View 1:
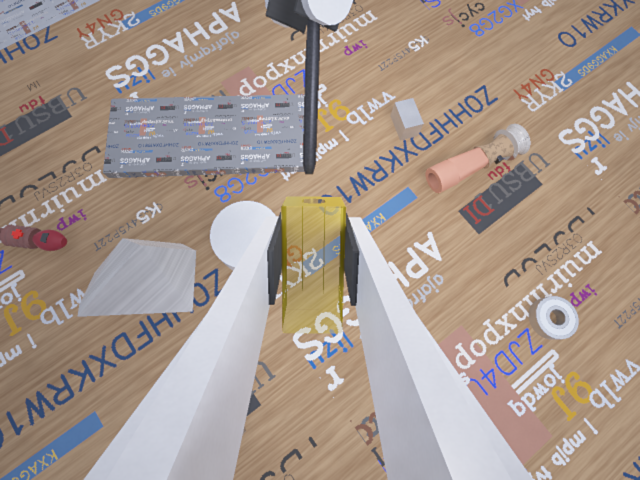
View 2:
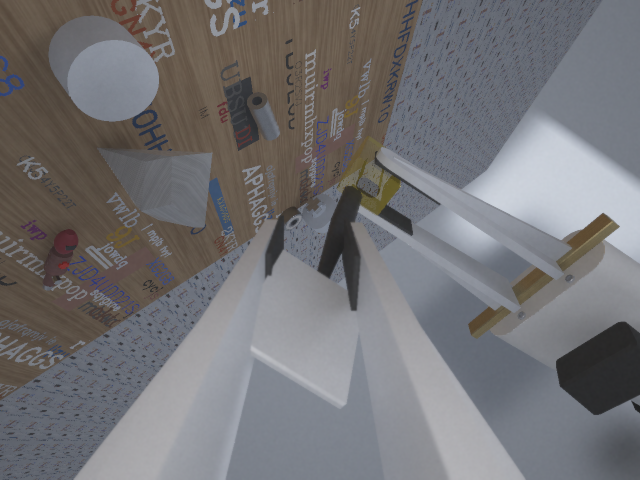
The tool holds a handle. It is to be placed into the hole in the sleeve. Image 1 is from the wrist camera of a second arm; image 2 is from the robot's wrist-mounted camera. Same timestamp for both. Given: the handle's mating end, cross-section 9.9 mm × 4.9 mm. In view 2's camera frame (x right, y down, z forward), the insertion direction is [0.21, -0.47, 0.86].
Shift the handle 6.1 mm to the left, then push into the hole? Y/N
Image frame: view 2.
No. That move goes the wrong way. Shift the handle 6.1 mm to the right. Then slide it straight in.

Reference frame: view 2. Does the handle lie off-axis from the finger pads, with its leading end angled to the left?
No

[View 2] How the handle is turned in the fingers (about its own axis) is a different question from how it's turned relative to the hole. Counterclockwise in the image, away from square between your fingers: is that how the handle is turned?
No
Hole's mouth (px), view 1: [313, 200]
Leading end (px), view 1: [309, 174]
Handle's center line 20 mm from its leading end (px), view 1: [310, 117]
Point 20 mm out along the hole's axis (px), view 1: [314, 143]
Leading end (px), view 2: [354, 190]
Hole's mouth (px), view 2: [367, 187]
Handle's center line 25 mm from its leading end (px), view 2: [346, 210]
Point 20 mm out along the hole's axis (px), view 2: [363, 202]
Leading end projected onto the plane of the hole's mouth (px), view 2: [356, 184]
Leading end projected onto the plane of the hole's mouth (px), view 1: [308, 198]

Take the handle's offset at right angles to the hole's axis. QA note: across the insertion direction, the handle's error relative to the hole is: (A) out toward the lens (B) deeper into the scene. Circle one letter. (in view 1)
B
